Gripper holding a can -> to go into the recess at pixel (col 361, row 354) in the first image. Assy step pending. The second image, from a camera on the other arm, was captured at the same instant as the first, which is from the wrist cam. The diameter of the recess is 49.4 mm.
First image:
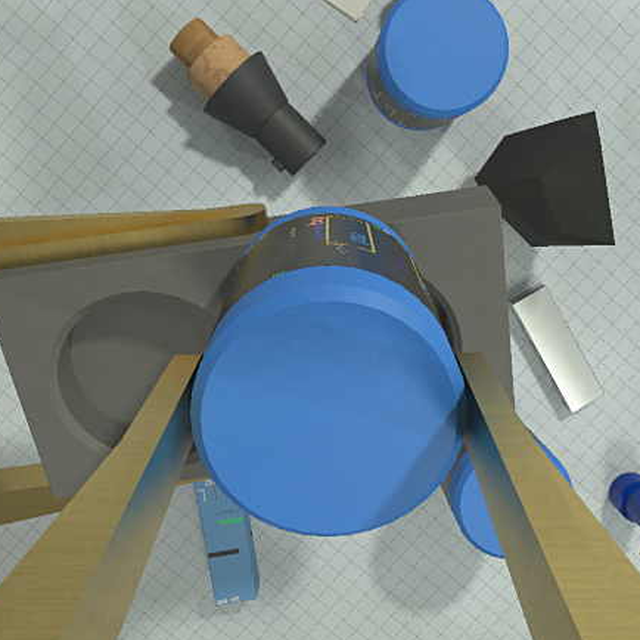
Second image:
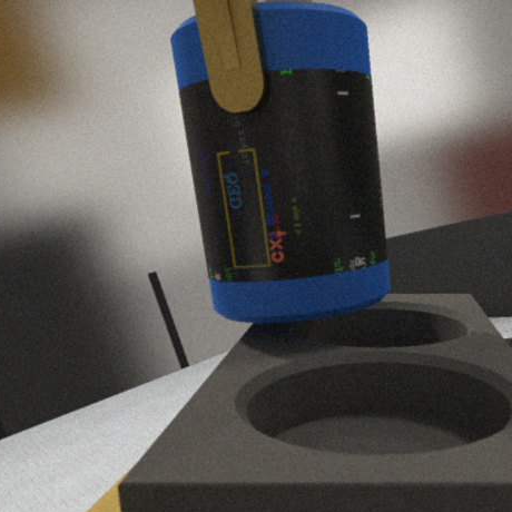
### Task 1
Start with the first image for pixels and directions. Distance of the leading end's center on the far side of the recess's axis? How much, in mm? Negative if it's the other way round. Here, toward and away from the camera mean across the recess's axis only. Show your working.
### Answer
The first image: leading end at (327, 297), recess at (361, 354)
The second image: leading end at (304, 303), recess at (378, 320)
Let g be the gap along the axis, d the offset away from the first image's camera, and s the offset to the right in the first image
s ≈ -7.7 mm
In the first image it looks -14.6 mm out along the axis: 0.46 g + 0.89 d + 0.03 s = -14.6
In the second image it looks 4.6 mm out along the axis: 0.97 g - 0.02 d + 0.24 s = 4.6
Solving: g = 6.2 mm, d = -19.4 mm
Answer: -19.4
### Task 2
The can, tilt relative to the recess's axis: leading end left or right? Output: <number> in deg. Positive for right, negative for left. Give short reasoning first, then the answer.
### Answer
Leading end at (327, 297)
50 mm back along its center line: (329, 379)
If it were straight, that would be at (329, 402)
The difference has a component of 1.6 px right
At about 5.32 px/mm, that's 1.6 / 5.32 = 0.3 mm
Its rear end leans asin(0.3 / 50) = 0° that way
Answer: 0
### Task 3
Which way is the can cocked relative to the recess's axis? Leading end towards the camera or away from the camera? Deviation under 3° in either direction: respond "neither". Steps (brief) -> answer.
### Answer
If it were straight, the can would be seen about 23° from end-on
It's seen about 18° from end-on
Its rear end leans 23 - 18 = 5° towards the camera, so its leading end points away from the camera
Answer: away
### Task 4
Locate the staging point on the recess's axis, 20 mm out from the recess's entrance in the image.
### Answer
(364, 392)
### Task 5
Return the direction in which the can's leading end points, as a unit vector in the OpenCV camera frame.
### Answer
[-0.04, -0.31, 0.95]
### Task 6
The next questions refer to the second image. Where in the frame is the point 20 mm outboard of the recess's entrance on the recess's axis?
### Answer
(378, 249)
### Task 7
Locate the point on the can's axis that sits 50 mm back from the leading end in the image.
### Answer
(279, 105)
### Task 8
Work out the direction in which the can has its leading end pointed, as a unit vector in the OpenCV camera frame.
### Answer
[0.09, 0.97, 0.24]
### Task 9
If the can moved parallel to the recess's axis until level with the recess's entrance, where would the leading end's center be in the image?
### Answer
(304, 326)
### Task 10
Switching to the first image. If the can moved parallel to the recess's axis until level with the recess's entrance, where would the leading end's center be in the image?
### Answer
(327, 288)
